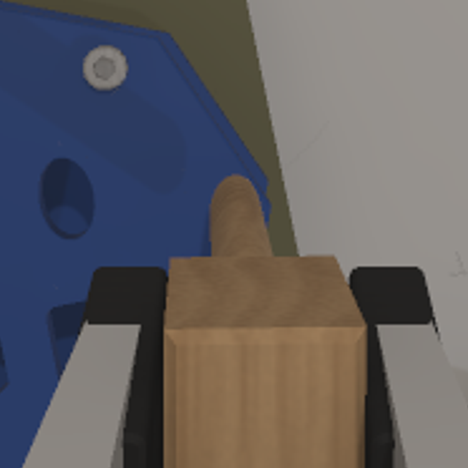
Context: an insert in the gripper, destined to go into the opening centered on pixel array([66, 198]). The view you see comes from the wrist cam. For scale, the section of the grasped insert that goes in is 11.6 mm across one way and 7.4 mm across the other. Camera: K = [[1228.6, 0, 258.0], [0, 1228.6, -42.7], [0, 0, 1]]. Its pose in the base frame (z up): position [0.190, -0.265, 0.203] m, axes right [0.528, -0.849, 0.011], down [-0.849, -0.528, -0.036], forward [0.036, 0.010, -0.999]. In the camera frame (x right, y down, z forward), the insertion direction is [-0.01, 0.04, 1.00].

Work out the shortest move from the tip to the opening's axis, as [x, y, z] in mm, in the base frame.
[-12.6, 22.3, 0.0]

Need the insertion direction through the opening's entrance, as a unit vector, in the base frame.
[0.00, 0.00, -1.00]

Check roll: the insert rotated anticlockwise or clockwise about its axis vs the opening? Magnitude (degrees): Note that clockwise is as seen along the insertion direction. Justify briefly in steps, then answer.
Across its tip, its midline runs from (209, 215) to (260, 214)
Matched to the opening, that would run from (210, 220) to (260, 209)
So it's rolled about 12° clockwise
=> clockwise, 12°

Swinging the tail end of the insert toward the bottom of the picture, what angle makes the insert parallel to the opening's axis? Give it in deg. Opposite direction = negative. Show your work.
Tip at (235, 214)
50 mm back along its center line: (250, 319)
If it were straight, that would be at (231, 298)
The difference has a component of 20.9 px toward the bottom of the picture
At about 9.75 px/mm, that's 20.9 / 9.75 = 2.1 mm
Its tail end leans asin(2.1 / 50) = 2° that way, so its tip points toward the top of the picture
=> -2

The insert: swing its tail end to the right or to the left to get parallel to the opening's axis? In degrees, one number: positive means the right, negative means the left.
-2

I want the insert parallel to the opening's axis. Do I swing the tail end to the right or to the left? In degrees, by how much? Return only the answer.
left, 2°

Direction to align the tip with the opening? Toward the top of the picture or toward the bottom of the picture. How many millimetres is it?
up, 1.1 mm

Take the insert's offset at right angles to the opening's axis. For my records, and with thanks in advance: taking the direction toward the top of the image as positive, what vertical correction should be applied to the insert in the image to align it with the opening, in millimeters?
+1.1 mm

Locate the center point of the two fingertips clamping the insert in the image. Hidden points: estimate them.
(258, 356)

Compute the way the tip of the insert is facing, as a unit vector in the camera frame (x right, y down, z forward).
[-0.05, -0.01, 1.00]

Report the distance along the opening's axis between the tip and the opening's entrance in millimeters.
Hard to tell from nearly end-on: roughly 0 to 19 mm. A look from the side would settle it.

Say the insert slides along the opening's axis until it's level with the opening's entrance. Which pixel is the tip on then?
(235, 205)
